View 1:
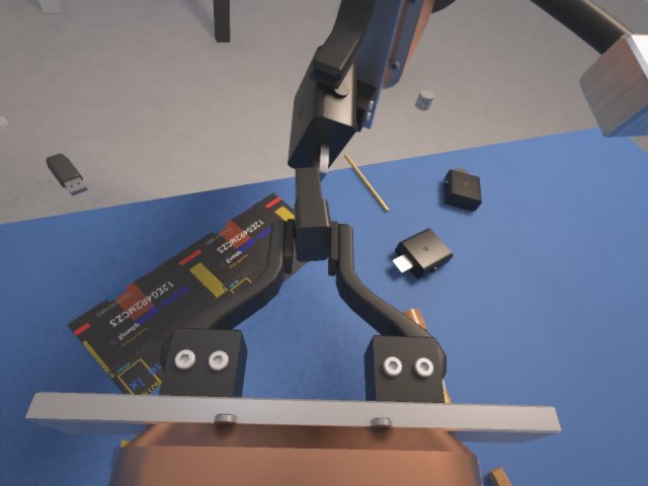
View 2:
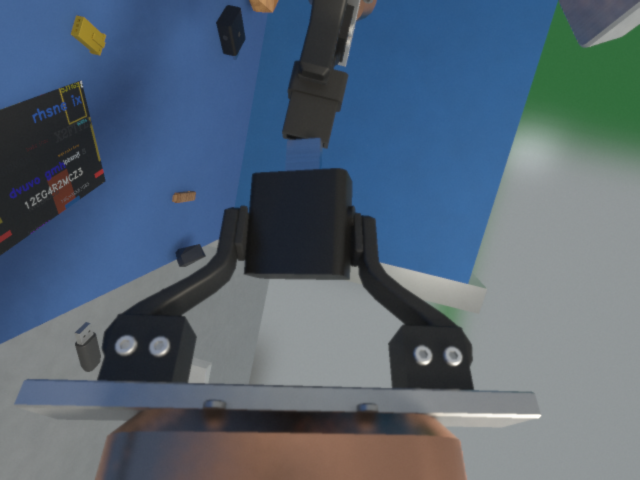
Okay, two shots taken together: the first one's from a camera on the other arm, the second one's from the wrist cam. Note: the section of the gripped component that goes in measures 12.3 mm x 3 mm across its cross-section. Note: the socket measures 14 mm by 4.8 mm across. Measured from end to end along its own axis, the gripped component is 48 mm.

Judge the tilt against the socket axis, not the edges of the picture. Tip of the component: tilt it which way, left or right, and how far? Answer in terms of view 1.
10° to the right

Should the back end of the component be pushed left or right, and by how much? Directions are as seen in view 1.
Left, 10°

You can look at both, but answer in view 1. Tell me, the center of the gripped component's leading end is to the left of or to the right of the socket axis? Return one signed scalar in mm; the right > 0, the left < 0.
4.1

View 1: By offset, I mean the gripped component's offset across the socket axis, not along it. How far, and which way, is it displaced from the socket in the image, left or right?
4.1 mm right

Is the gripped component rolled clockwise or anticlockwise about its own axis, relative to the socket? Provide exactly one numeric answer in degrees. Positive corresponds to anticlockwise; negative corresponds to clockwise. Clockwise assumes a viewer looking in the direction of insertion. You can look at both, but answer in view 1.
18

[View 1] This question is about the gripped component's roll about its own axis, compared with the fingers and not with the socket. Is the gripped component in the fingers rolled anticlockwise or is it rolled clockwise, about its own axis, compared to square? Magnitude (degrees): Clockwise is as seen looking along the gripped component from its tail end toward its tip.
Anticlockwise, 19°

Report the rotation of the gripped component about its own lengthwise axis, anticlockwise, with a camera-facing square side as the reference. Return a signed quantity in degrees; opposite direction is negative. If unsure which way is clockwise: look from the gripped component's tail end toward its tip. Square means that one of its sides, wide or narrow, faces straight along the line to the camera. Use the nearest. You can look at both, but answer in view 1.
19

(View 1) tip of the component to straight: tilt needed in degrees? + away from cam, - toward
-9°

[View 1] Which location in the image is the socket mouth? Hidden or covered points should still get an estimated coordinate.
(306, 184)

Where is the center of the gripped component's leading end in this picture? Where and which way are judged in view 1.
(317, 181)

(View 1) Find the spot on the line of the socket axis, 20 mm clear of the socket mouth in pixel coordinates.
(301, 145)

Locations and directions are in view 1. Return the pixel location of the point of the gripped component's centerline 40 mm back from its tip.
(322, 96)

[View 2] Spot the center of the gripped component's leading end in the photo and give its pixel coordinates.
(304, 140)

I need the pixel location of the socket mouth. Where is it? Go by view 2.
(305, 140)

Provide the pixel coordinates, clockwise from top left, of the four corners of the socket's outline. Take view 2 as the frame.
(286, 133), (324, 143), (323, 146), (286, 138)

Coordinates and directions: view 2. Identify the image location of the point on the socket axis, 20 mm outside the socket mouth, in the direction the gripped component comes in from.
(292, 193)

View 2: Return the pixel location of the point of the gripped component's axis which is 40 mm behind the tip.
(298, 252)

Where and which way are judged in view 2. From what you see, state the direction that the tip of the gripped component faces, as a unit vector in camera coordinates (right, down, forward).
[0.04, -0.98, 0.20]

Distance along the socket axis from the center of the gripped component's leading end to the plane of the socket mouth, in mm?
1.4 mm

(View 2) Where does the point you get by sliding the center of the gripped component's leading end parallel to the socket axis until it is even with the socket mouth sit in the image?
(305, 137)

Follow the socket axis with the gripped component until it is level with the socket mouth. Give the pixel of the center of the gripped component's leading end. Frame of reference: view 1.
(317, 184)

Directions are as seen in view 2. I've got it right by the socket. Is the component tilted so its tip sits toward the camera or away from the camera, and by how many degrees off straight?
Tip away from the camera, 9°

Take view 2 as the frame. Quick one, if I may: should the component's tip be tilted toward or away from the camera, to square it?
Toward
